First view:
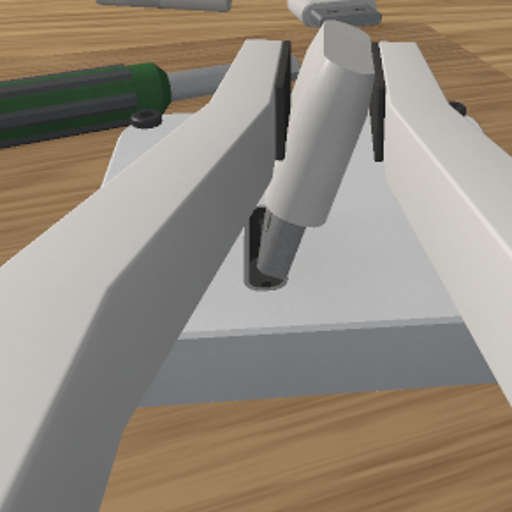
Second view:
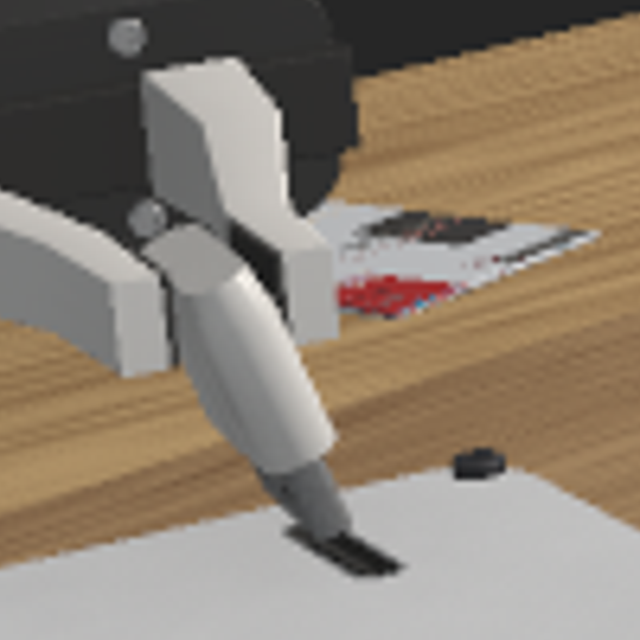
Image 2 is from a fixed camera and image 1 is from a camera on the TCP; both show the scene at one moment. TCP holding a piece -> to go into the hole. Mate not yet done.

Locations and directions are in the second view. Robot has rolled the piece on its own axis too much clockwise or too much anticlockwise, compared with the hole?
clockwise
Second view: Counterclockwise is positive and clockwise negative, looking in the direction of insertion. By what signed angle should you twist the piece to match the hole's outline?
+6°
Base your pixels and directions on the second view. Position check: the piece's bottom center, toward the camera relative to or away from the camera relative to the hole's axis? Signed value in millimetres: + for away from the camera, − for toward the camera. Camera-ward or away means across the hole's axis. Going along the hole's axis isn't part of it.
+4.0
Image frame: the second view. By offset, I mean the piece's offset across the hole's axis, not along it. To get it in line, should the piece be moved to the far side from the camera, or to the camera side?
To the camera side, 4.0 mm.
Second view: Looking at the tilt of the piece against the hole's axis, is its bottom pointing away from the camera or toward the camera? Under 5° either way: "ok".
away
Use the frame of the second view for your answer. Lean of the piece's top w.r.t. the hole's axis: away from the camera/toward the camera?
toward
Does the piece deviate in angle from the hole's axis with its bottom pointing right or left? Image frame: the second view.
right
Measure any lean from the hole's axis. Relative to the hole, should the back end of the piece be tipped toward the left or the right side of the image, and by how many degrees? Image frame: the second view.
Toward the right side, 17 degrees
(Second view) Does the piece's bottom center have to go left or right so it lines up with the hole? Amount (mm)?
3.6 mm right
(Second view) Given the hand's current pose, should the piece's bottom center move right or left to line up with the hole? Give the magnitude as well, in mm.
3.6 mm right
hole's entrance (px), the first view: (264, 244)
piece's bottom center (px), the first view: (276, 236)
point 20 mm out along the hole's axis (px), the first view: (263, 138)
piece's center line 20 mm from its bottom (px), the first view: (316, 130)
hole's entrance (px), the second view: (342, 549)
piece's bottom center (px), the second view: (308, 506)
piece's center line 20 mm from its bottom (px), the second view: (242, 366)
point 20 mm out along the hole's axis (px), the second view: (325, 390)
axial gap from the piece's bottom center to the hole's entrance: 4.6 mm
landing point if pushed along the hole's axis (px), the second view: (312, 542)
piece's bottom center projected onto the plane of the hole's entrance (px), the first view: (276, 260)
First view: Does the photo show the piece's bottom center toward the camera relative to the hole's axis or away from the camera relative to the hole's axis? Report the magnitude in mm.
5.0 mm toward
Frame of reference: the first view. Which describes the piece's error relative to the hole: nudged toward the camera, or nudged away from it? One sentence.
It's nudged toward the camera.
